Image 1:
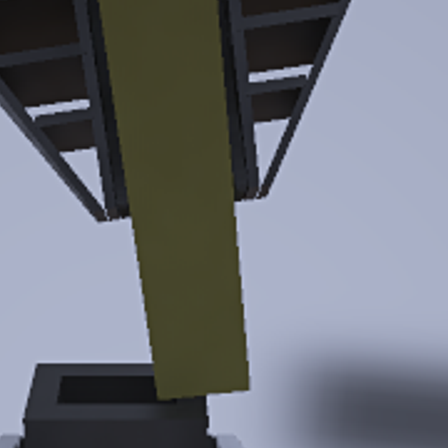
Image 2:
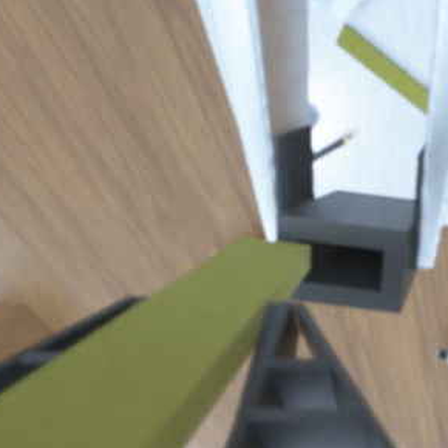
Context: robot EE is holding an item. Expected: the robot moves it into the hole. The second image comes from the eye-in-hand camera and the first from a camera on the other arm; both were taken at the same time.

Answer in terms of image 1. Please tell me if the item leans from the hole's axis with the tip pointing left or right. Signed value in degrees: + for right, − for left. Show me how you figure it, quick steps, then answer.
Tip at (203,387)
50 mm back along its center line: (164,48)
If it were straight, that would be at (216,44)
The difference has a component of 52.1 px left
At about 7.73 px/mm, that's 52.1 / 7.73 = 6.7 mm
Its back end leans asin(6.7 / 50) = 8° that way, so its tip points right
Answer: 8
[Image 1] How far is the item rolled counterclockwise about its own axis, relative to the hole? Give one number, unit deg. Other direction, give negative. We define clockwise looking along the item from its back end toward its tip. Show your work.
Across its tip, its midline runs from (158,392) to (249,383)
Matched to the hole, that would run from (158,393) to (249,382)
So it's rolled about 2° clockwise
Answer: -2
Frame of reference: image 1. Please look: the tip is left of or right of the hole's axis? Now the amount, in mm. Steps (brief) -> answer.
Tip at (203,387), hole at (117,389)
Gap along the axis ≈ 1.1 mm
Pushed straight in, it lands at (203,394)
Its miss has a component of 86.1 px right
Scale that way ≈ 6.24 px/mm
Offset = 86.1 / 6.24 = 13.8 mm
Answer: right, 13.8 mm
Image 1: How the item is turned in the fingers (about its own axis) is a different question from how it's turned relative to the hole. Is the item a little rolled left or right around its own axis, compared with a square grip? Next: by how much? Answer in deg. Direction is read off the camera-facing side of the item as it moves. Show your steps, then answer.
Across its tip, its midline runs from (158,392) to (249,383)
Square in the fingers, that would run from (158,394) to (249,381)
So it's rolled about 5° left
Answer: left, 5°
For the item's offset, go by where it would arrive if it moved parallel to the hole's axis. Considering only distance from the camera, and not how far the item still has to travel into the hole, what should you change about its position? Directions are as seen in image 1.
Move it farther from the camera
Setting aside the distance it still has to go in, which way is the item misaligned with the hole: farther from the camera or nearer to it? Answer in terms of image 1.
Nearer
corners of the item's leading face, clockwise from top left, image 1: (159,384), (248,375), (250,390), (158,400)
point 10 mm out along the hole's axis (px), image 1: (116,332)
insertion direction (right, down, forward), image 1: [0.00, 0.85, 0.52]
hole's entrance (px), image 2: (339,266)
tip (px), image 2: (275,253)
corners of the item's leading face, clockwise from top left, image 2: (240,236), (310,245), (309,268), (240,260)
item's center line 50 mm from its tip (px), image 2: (149,374)
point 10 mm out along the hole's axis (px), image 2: (325,280)
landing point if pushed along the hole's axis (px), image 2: (277,251)
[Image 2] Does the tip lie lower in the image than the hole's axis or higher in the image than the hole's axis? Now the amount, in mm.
higher, 2.9 mm
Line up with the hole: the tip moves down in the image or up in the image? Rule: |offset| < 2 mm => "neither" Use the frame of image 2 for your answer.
down
